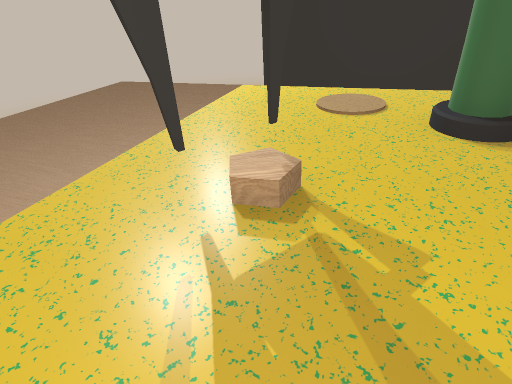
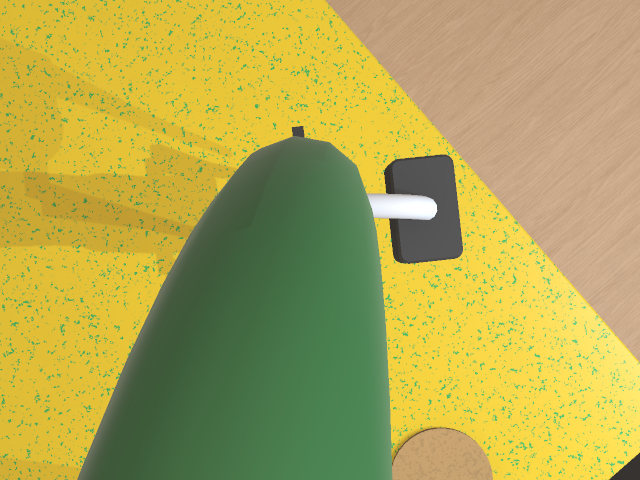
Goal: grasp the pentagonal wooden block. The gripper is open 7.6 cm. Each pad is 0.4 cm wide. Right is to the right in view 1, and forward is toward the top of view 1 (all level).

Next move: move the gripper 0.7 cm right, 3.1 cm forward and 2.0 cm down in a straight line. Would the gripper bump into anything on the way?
No
